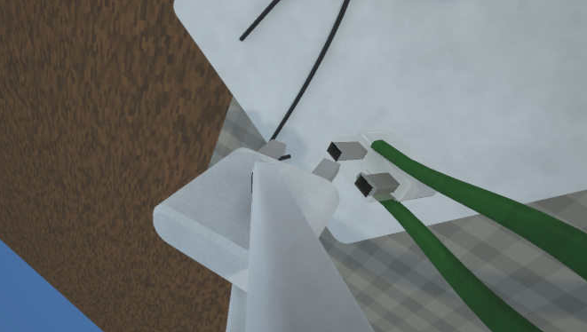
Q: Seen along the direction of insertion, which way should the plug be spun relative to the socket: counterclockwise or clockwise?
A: It should be spun clockwise.
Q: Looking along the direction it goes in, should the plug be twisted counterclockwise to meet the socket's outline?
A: No.
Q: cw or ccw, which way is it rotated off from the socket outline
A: ccw
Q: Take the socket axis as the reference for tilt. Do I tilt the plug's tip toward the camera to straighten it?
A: Yes.
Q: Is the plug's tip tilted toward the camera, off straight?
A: No.
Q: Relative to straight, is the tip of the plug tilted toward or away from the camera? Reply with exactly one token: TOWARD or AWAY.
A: AWAY
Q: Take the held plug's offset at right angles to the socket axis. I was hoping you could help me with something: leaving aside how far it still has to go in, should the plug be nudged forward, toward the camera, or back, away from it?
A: back
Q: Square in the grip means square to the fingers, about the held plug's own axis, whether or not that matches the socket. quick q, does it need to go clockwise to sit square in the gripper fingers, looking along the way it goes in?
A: yes
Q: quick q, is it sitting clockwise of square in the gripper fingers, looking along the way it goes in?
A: no
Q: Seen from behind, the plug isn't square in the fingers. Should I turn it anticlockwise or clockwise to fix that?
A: clockwise
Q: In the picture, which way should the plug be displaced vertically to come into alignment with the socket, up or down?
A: Down
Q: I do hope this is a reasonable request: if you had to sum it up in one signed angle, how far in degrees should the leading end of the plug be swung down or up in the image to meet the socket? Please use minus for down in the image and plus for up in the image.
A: -24°
